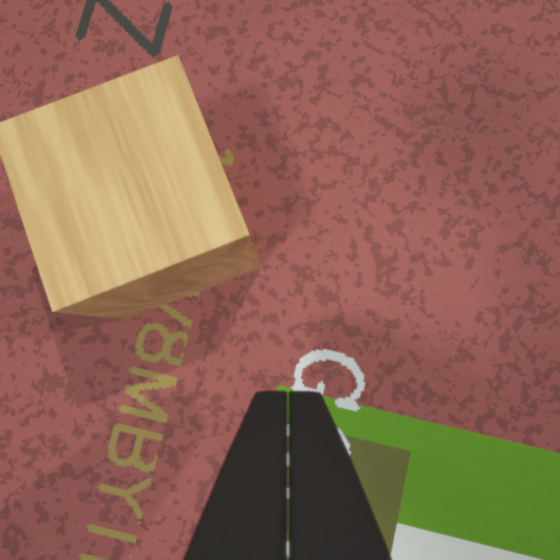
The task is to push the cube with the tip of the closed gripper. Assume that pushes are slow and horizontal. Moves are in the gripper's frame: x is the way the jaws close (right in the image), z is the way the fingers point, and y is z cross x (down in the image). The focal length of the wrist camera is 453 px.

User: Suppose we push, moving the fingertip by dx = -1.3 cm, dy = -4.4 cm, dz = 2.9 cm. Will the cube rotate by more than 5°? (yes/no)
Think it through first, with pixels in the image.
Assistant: The push goes from (288, 407) to (229, 160).
In the image, it goes mostly up.
The center of mass is at (148, 207). Projected to the push's height, it's at (125, 186).
The push's line passes right of the center of mass.
Pushing up, right of the center of mass, turns it counterclockwise.
Answer: yes

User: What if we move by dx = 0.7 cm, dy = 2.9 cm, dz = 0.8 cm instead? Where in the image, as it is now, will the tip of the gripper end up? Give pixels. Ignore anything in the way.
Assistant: (316, 475)

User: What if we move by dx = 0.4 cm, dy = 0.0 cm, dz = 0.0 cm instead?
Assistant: (306, 407)

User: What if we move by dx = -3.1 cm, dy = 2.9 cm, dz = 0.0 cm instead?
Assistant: (156, 501)

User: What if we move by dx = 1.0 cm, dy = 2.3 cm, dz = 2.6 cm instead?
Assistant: (325, 405)

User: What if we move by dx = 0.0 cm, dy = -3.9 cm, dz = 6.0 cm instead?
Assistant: (288, 155)
